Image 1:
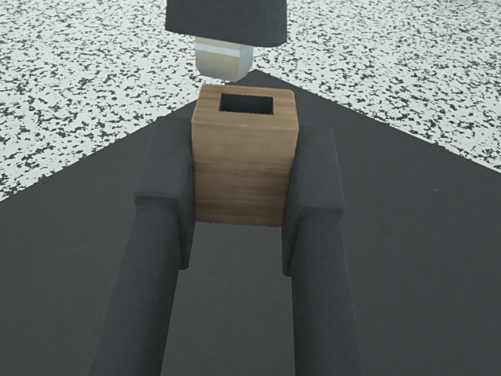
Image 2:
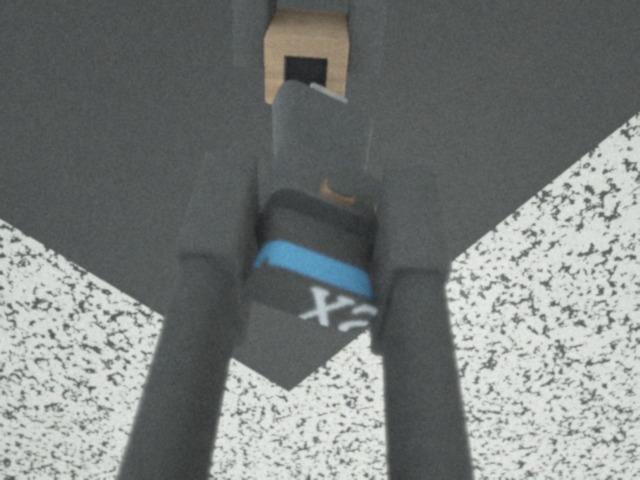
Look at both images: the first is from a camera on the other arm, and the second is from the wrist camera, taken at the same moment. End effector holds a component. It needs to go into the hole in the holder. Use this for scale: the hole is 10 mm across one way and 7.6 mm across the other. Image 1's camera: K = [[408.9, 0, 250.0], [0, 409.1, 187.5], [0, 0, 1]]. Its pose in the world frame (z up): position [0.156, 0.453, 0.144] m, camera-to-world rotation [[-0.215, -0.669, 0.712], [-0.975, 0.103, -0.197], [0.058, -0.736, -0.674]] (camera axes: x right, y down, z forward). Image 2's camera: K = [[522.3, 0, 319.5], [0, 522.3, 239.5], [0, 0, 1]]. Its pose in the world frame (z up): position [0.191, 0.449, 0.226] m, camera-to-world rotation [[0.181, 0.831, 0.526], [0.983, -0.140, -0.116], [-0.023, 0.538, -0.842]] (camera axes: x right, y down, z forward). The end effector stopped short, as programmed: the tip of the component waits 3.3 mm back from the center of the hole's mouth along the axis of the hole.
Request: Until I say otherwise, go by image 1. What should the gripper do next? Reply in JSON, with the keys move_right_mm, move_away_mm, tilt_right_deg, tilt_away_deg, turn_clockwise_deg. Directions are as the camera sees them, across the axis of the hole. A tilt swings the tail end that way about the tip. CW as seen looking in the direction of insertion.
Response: {"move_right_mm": 4.5, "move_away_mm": -4.6, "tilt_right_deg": 0, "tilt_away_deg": -5, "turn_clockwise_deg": -23}
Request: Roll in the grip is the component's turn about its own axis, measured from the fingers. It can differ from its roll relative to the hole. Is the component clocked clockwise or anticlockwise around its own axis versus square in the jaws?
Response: Clockwise
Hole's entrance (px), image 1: (246, 103)
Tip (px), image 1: (223, 75)
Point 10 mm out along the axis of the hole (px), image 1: (250, 50)
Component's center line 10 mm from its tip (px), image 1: (225, 19)
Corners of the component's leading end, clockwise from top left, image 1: (201, 75), (213, 69), (246, 75), (234, 82)
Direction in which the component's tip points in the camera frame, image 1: [-0.06, 0.84, 0.53]
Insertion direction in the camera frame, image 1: [-0.07, 0.79, 0.61]
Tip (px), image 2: (324, 98)
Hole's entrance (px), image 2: (305, 73)
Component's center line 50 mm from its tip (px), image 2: (314, 249)
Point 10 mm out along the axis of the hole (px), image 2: (302, 89)
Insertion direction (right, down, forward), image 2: [0.03, -0.61, 0.79]
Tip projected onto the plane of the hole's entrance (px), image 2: (324, 93)
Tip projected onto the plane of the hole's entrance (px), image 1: (223, 91)
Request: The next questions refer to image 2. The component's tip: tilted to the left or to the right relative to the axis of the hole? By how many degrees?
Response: Left, 1 degree
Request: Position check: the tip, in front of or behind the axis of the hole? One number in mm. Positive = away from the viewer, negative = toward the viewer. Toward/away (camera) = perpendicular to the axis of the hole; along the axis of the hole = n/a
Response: +4.1
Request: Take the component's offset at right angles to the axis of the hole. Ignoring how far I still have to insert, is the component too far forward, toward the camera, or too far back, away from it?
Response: It's too far back.
